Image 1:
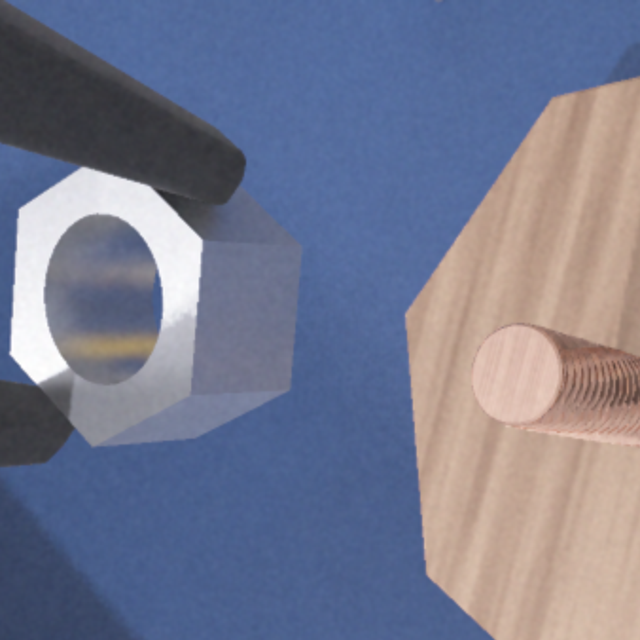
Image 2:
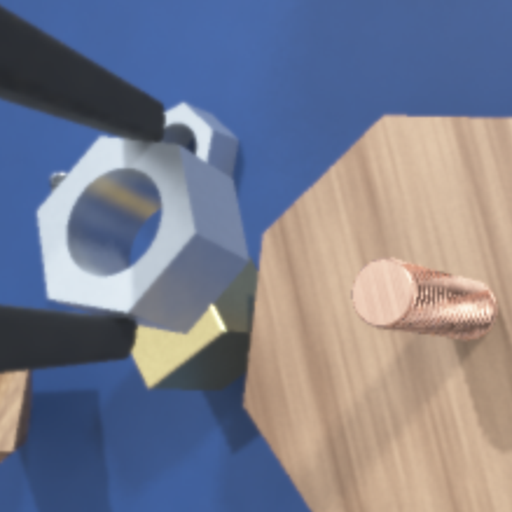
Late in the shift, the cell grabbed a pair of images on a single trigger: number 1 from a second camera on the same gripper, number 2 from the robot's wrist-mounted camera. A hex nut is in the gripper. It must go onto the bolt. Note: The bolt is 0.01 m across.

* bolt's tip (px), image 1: (514, 374)
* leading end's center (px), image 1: (209, 301)
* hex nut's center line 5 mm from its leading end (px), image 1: (148, 300)
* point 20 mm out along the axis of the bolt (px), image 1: (392, 346)
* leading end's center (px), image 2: (174, 251)
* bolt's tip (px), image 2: (381, 292)
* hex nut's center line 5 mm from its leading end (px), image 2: (139, 234)
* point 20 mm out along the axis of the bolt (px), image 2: (297, 275)
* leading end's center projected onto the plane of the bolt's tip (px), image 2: (382, 293)
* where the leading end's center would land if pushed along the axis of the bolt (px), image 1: (513, 372)
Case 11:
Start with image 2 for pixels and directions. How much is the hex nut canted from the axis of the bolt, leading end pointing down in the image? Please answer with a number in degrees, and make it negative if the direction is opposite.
10.5
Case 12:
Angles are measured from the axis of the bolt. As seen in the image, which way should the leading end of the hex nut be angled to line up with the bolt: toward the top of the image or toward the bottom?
top
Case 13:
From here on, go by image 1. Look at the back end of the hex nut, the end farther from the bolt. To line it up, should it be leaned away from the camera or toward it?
Toward it
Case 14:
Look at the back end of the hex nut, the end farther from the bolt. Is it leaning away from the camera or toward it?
Away
